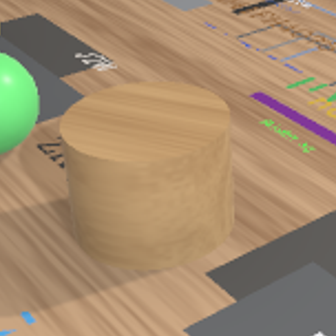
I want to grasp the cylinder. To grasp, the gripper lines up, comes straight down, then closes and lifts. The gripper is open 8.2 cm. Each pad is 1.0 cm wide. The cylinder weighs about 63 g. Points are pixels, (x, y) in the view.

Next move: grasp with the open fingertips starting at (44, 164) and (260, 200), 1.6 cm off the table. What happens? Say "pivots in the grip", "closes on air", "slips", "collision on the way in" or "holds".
holds
